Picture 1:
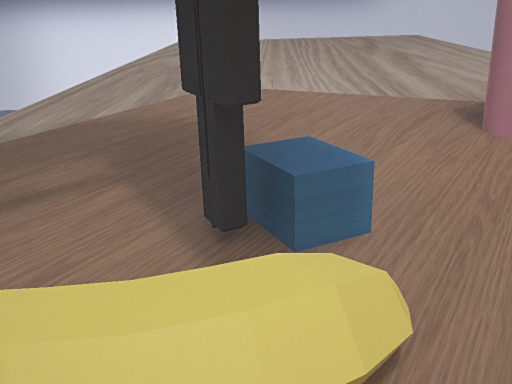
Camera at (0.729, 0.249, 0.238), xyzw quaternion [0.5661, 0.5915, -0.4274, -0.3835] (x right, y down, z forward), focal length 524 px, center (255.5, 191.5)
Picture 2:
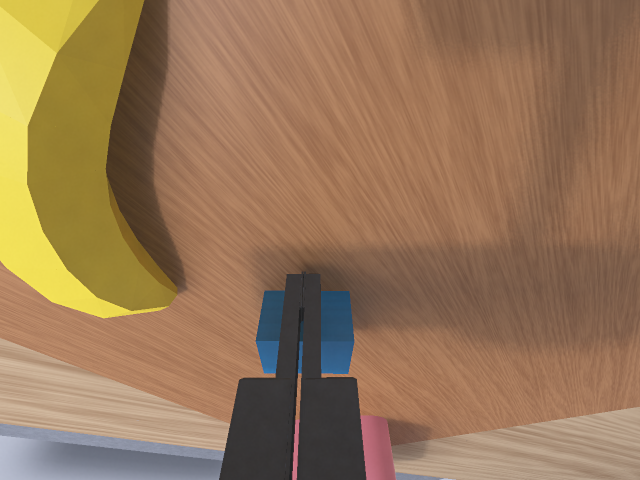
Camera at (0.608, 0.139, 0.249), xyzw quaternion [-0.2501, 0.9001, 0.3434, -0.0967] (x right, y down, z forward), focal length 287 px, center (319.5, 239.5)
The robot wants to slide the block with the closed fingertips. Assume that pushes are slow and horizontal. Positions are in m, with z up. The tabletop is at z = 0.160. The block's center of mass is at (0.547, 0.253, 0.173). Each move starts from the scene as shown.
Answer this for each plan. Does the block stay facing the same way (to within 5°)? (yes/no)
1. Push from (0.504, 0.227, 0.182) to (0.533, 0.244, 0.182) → yes
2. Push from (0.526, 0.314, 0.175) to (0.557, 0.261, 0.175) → no
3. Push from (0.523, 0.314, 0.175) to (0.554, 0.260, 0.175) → no
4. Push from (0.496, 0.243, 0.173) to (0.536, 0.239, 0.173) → no
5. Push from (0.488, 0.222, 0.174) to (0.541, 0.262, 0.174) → no
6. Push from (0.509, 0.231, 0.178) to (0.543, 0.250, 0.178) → yes
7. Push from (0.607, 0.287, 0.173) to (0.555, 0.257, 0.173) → yes
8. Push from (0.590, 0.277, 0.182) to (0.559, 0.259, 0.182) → yes
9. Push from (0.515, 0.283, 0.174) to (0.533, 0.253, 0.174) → no
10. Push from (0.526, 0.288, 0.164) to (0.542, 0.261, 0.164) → yes
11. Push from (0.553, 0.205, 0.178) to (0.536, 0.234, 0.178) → no
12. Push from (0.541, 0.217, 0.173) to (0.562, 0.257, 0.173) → no
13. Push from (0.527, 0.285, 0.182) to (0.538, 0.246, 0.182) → no
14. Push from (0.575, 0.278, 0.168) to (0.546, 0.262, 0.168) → no
